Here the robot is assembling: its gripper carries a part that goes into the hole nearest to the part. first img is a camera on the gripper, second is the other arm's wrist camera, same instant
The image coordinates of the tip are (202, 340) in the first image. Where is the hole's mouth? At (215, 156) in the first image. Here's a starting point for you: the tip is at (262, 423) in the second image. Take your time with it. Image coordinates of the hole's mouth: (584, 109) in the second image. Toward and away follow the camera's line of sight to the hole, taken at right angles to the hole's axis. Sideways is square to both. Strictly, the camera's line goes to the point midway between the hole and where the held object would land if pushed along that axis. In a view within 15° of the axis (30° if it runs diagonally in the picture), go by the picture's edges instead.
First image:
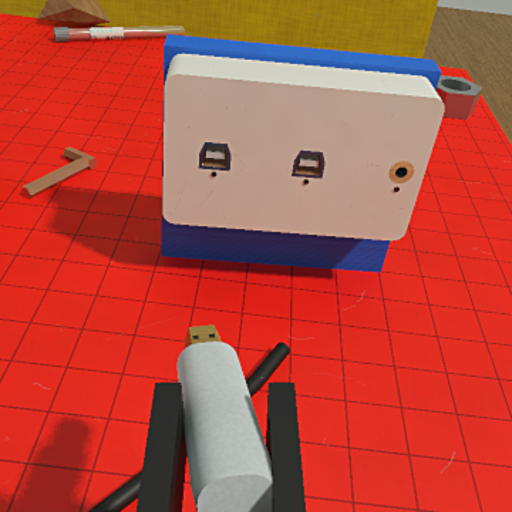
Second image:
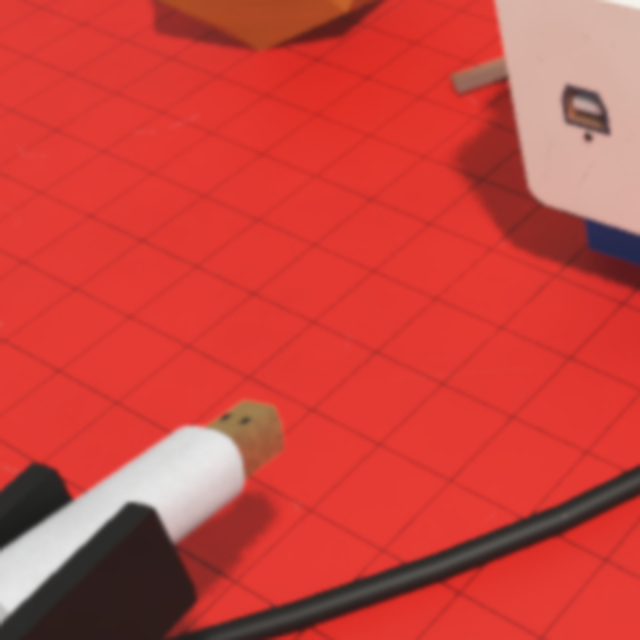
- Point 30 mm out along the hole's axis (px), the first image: (211, 202)
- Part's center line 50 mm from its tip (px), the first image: (233, 487)
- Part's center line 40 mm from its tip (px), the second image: (66, 566)
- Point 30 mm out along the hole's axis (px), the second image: (494, 198)
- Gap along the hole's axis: 90.3 mm
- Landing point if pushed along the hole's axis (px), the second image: (584, 105)
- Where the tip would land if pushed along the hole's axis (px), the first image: (215, 154)

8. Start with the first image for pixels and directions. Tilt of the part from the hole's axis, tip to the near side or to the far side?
Far side

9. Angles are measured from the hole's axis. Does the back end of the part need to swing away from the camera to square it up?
Yes

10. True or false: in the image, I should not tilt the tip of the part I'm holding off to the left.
True

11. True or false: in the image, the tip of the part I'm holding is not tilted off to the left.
False

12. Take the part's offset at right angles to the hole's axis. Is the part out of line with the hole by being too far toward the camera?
Yes

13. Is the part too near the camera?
Yes

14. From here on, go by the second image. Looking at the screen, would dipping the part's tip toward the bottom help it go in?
No
